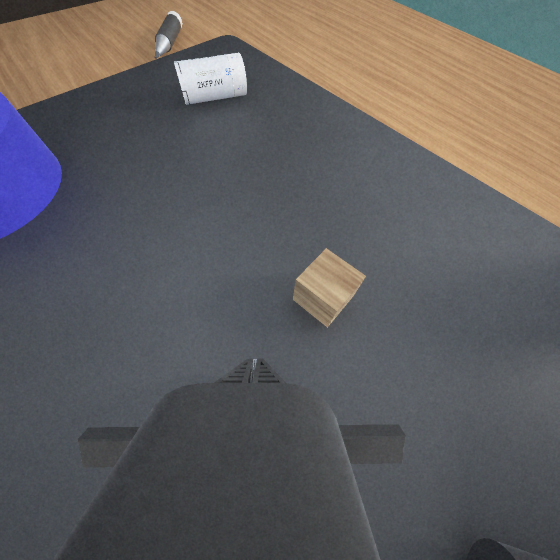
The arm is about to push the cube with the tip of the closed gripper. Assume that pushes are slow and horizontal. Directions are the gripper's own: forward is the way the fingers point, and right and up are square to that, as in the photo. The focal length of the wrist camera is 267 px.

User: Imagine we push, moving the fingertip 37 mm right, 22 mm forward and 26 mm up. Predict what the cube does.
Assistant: It slides, and turns counterclockwise by about 10° (seen from above).

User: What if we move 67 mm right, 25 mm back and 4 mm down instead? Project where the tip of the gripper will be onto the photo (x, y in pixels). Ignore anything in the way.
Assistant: (406, 405)
